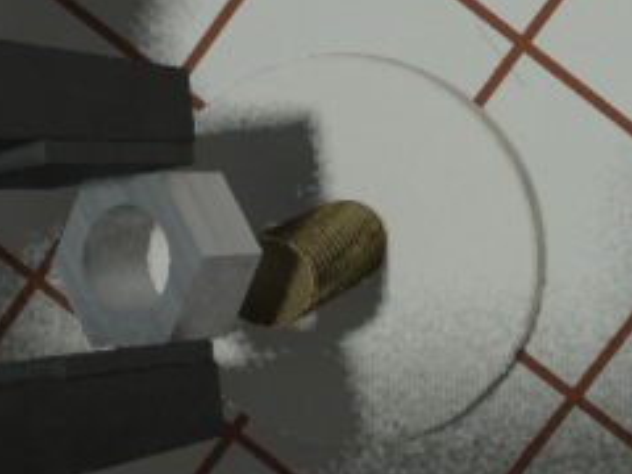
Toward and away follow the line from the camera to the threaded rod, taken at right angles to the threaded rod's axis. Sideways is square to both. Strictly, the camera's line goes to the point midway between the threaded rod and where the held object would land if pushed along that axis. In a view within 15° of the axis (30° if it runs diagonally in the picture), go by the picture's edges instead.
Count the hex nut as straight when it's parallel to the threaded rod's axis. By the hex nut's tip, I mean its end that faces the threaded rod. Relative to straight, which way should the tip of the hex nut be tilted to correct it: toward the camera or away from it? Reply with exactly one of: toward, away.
away

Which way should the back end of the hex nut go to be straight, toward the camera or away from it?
Toward the camera, by 13°.

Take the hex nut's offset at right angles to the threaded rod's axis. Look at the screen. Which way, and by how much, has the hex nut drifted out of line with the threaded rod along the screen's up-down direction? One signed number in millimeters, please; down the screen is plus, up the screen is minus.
-4.5 mm

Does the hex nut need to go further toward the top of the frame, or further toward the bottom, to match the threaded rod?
Further toward the bottom

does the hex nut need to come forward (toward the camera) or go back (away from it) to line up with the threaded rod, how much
forward, 1.7 mm

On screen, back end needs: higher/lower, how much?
Lower, 15°

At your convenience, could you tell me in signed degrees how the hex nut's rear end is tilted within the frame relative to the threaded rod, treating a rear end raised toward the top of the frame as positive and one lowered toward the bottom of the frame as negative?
+15°
